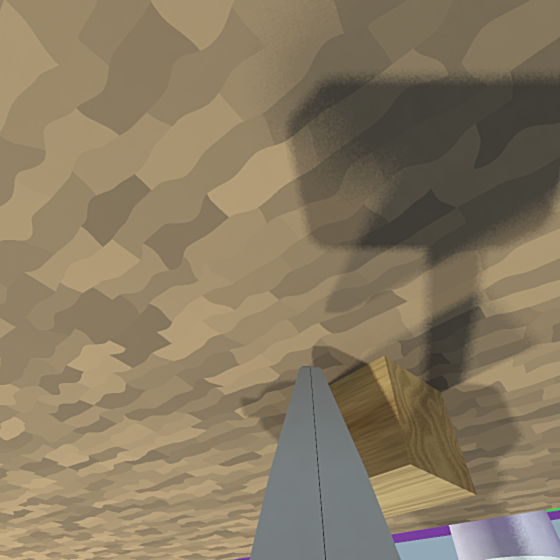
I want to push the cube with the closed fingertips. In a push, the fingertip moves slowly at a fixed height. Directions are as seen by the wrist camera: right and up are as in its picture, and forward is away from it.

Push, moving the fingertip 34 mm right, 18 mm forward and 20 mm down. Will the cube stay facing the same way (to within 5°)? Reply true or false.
false

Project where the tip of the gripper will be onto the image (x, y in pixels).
(393, 410)

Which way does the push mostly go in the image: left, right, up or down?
right

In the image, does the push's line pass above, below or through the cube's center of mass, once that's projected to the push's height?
Above it

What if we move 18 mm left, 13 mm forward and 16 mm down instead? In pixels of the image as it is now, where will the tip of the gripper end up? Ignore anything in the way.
(258, 403)
